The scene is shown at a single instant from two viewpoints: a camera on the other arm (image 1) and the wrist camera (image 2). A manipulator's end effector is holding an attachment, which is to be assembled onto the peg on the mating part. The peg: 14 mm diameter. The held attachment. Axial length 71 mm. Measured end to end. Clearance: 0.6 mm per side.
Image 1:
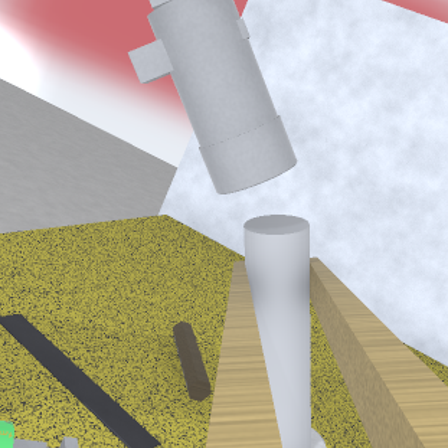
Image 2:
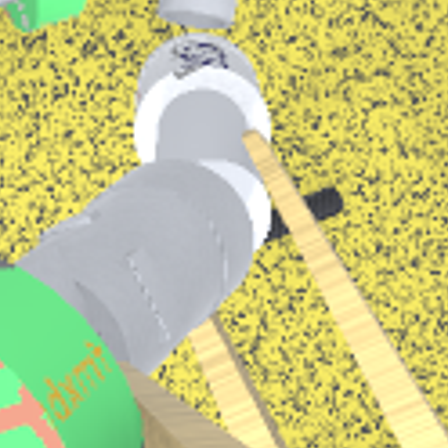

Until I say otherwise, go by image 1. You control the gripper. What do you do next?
Swing the attachment's tail end 19.7° to the right and 3.6° nearer to the camera, pivoting on its leading end. Shift the attachment 0.0038 m to the right and 0.0018 m nearer to the camera. Then slide it straight on.
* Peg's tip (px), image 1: [276, 224]
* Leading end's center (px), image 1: [257, 177]
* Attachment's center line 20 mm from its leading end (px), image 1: [222, 89]
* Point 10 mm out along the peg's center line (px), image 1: [275, 178]
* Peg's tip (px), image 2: [212, 215]
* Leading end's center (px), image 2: [177, 233]
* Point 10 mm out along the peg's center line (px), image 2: [214, 235]
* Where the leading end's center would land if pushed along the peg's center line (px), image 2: [177, 213]
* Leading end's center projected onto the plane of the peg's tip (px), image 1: [258, 222]
